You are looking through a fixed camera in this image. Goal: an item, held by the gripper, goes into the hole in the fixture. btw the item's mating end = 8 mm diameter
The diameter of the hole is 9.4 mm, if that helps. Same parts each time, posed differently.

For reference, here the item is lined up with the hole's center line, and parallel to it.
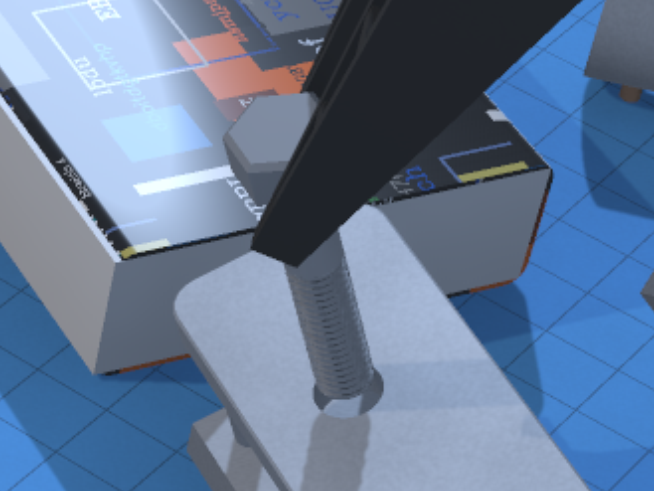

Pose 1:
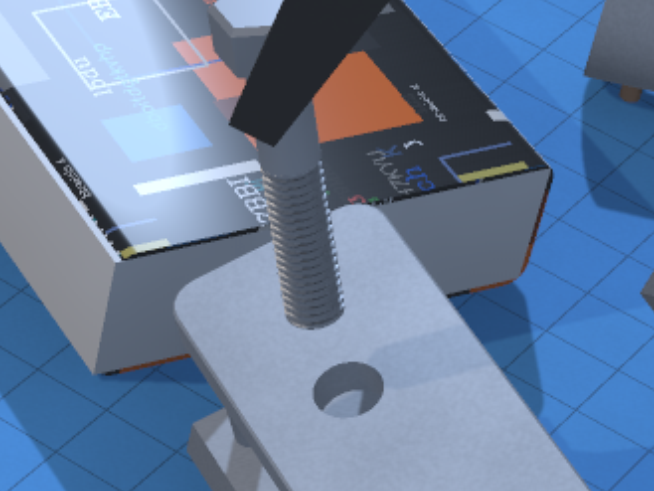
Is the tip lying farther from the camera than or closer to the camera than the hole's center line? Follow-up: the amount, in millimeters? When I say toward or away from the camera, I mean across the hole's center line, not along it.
Farther, 4 mm
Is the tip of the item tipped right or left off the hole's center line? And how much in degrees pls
Left, 4 degrees
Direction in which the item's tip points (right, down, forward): [0.22, 0.75, 0.62]

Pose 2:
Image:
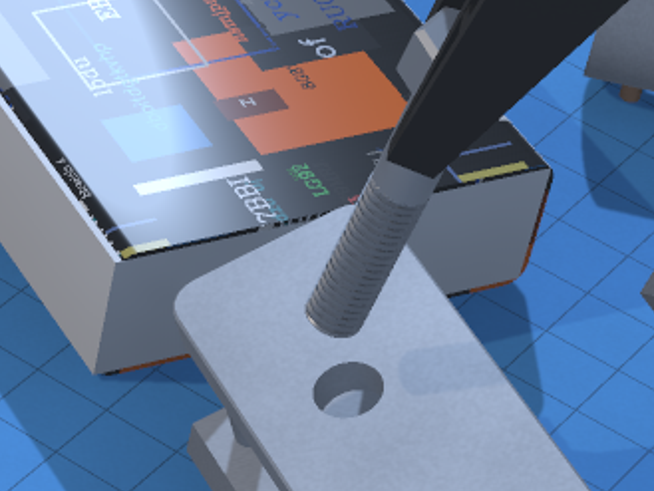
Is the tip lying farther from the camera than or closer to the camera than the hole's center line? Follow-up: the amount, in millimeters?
Farther, 2 mm
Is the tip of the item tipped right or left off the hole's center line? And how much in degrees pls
Left, 30 degrees
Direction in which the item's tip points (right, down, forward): [-0.23, 0.65, 0.73]

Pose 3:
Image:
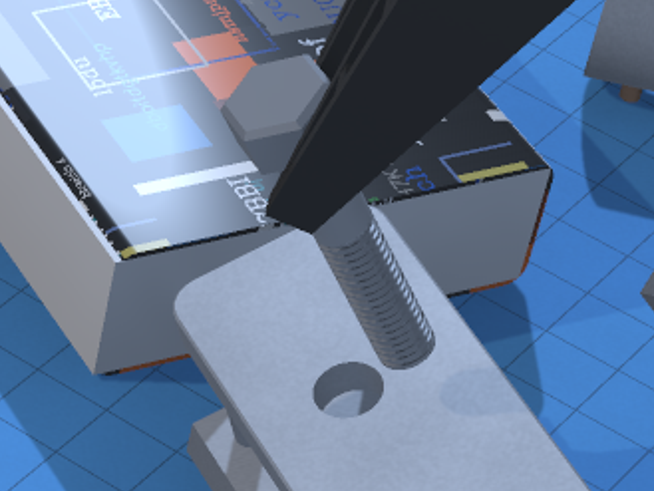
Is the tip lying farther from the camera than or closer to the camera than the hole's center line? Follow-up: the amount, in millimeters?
Closer, 4 mm
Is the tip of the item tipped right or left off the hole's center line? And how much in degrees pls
Right, 10 degrees
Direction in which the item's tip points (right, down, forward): [0.45, 0.61, 0.65]

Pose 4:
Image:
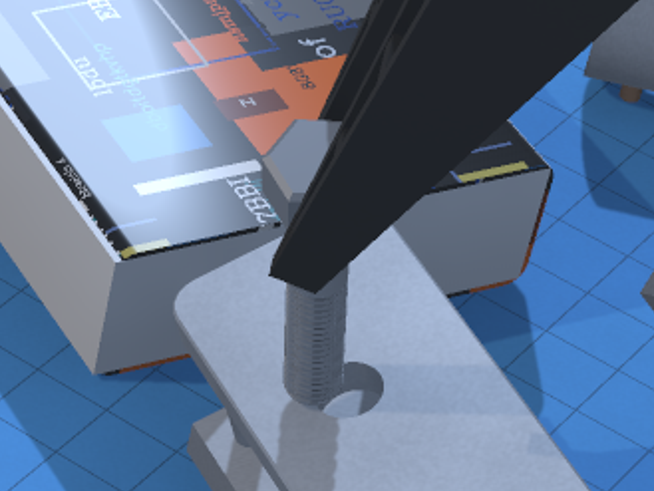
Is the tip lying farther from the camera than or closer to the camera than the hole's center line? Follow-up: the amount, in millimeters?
Farther, 2 mm
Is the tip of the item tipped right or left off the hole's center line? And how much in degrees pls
Left, 10 degrees
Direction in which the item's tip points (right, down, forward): [0.11, 0.54, 0.83]

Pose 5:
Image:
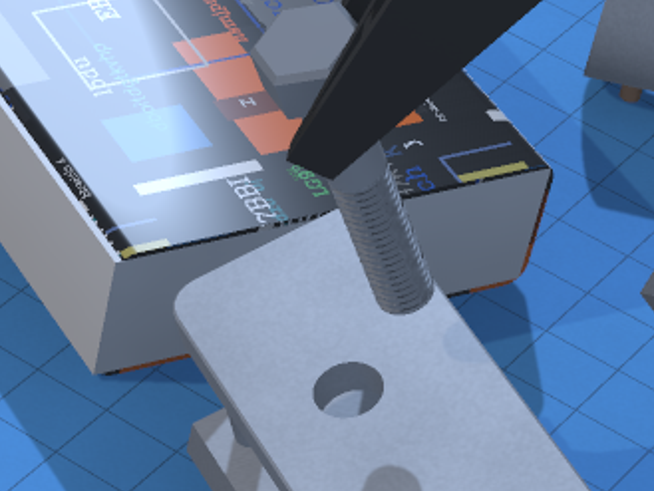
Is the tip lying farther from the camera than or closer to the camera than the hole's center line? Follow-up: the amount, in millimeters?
Farther, 5 mm
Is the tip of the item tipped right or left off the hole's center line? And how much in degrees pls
Right, 5 degrees
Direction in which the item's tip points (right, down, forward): [0.38, 0.60, 0.71]

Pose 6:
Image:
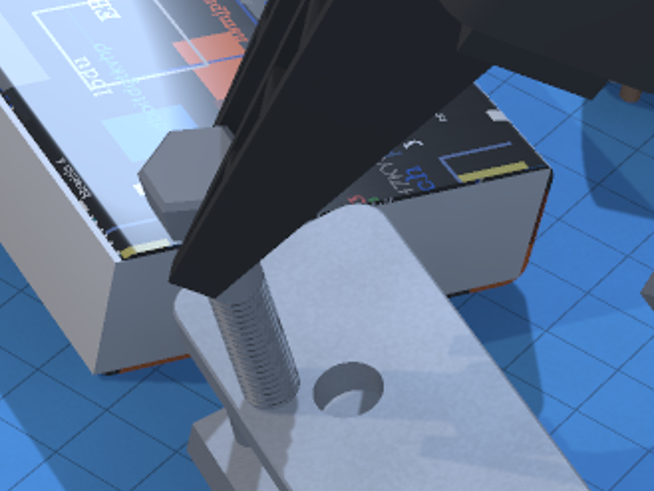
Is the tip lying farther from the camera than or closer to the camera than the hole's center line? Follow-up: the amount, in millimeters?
Farther, 3 mm
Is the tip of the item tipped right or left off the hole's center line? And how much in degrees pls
Right, 2 degrees
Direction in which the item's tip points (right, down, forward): [0.31, 0.54, 0.78]

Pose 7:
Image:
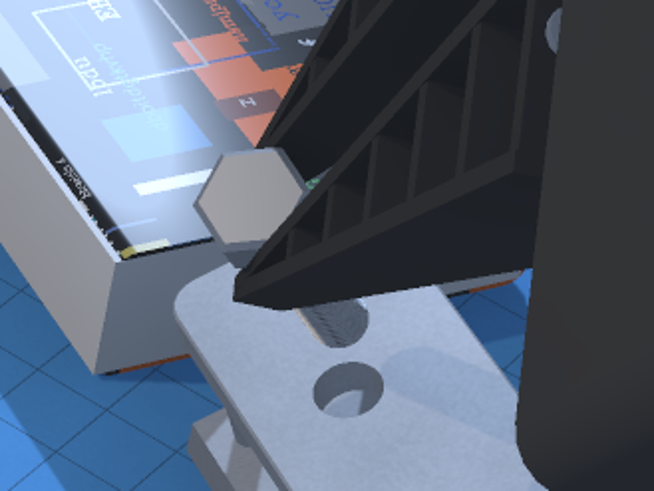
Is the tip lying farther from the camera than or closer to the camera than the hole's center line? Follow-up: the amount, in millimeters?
Farther, 3 mm
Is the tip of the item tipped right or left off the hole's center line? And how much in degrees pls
Right, 8 degrees
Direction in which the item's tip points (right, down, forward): [0.36, 0.27, 0.89]
